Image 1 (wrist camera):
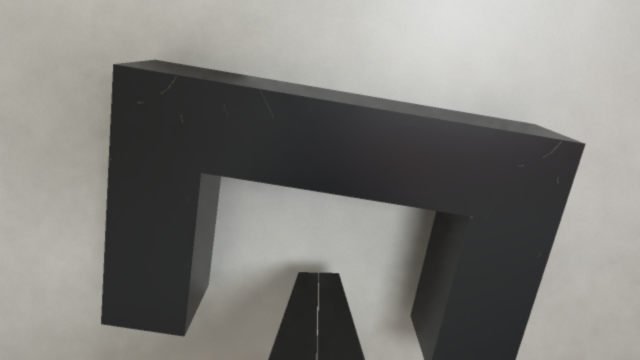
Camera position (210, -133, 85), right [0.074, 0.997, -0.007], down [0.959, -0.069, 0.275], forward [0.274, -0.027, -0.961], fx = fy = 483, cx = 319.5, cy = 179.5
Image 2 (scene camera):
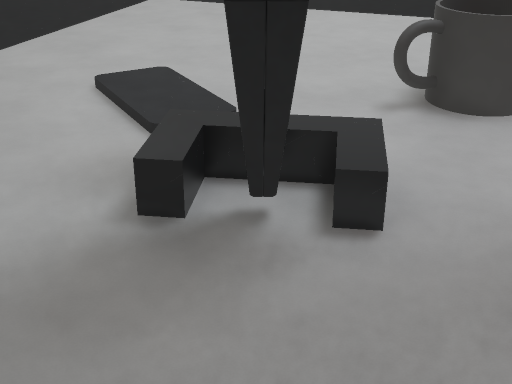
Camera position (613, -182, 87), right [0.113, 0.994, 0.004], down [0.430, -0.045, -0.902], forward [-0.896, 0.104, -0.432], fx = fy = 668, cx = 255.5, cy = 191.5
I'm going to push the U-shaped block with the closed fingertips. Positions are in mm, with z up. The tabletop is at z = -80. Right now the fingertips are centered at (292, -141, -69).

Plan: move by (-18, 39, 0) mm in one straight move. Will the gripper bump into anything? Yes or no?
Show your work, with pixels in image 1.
Path of the gripper's tip: (318, 282) to (430, 228)
Height above the table: 11 mm to 11 mm
After 36 mm, a finger hits the U-shaped block at (450, 293).
Answer: Yes
